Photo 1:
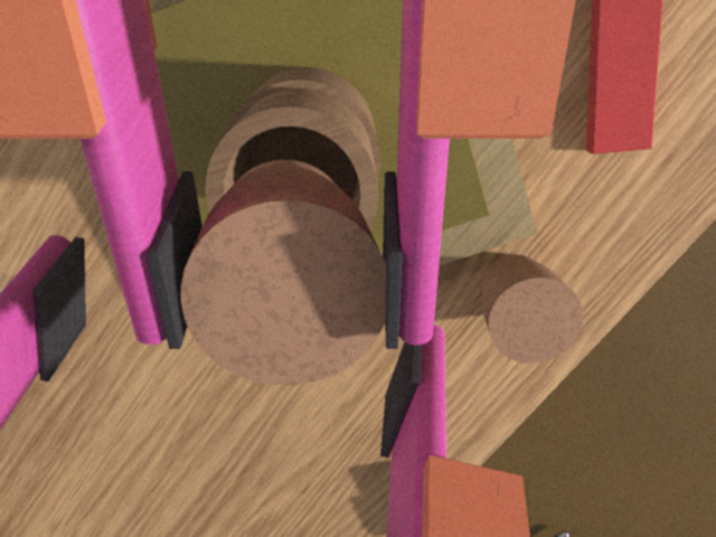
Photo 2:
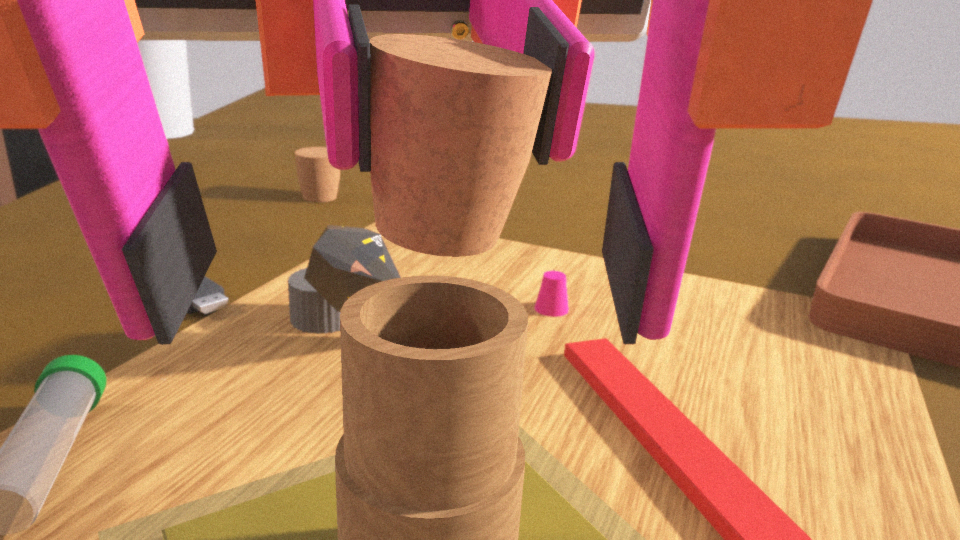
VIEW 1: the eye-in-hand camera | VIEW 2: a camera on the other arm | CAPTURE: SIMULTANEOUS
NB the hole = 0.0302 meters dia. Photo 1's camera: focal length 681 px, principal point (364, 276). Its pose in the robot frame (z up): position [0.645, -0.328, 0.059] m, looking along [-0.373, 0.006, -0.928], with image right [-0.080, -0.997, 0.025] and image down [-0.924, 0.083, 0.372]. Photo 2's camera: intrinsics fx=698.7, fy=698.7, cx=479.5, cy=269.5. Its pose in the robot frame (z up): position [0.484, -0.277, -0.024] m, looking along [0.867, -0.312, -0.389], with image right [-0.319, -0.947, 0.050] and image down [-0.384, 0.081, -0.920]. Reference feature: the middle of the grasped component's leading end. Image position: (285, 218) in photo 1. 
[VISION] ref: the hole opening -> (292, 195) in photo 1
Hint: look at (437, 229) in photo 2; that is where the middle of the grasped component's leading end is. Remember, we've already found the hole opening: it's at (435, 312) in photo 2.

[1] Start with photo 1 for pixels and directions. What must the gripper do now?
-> Tilt the grasped component's back end 6 deg left and 3 deg towards the camera, pivoting on its leading end. Then push it straight in.
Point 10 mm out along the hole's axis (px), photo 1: (288, 207)
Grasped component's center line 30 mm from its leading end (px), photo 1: (287, 289)
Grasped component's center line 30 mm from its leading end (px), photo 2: (459, 73)
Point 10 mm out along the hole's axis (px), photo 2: (436, 267)
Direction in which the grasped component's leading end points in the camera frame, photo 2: [-0.16, 0.89, 0.43]
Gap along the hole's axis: 18.0 mm
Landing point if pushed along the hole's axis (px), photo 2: (434, 312)
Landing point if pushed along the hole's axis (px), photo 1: (292, 195)
